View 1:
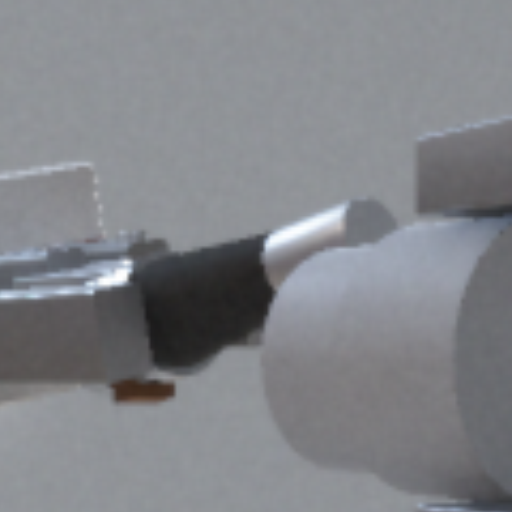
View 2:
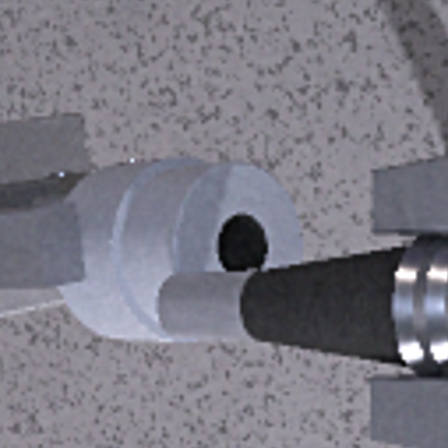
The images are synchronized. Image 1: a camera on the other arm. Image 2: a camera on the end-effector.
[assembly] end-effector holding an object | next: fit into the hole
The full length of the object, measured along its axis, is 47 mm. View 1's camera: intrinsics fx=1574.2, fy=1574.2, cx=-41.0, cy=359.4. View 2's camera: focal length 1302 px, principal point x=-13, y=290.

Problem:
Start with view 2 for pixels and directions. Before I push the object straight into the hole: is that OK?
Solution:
Not yet. Swing the object's rear end 12 deg to the near side, pivoting on its tip. Move the object 7.0 mm toward the top of the picture and 11.3 mm to the far side. Then push it straight in.
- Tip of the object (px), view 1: x=372, y=234
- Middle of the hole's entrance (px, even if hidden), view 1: x=342, y=359
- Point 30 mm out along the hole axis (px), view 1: x=145, y=359
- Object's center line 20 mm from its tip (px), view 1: x=242, y=285
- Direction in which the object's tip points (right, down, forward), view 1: [0.49, -0.21, -0.85]
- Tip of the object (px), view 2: x=177, y=305
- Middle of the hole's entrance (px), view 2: x=242, y=246
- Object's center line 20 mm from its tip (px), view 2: x=325, y=305
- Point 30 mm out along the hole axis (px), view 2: x=441, y=238
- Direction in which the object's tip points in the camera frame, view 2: [-0.69, 0.01, 0.72]
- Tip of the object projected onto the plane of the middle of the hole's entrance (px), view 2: x=171, y=305
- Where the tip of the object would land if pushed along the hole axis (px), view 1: x=380, y=233
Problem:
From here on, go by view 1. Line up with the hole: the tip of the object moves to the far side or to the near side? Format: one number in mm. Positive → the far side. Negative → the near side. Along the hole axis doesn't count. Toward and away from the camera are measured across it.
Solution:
-5.8
